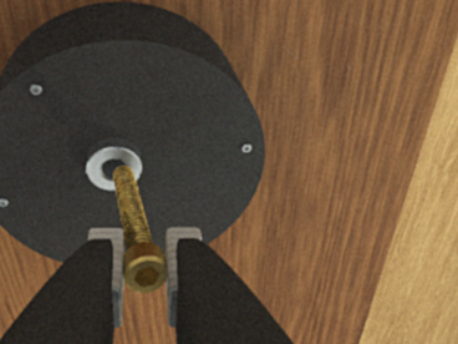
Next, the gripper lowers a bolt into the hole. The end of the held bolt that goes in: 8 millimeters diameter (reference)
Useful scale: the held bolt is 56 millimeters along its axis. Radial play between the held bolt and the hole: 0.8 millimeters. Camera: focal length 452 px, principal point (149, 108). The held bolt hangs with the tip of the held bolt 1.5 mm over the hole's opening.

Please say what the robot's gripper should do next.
Swing the bolt's rear end 5° left and 10° away from the camera, pivoting on its tip. Move the bolt 3.3 mm left and 1.0 mm toward the camera. Then push it straight in.
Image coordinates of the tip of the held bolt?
(123, 174)
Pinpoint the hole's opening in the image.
(114, 170)
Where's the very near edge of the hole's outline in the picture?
(113, 160)
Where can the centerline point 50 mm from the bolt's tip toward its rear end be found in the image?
(143, 262)
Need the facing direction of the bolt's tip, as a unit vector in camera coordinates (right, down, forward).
[-0.17, -0.36, 0.92]
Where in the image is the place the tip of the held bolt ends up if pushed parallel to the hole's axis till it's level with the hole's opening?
(123, 171)
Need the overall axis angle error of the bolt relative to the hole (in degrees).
11°
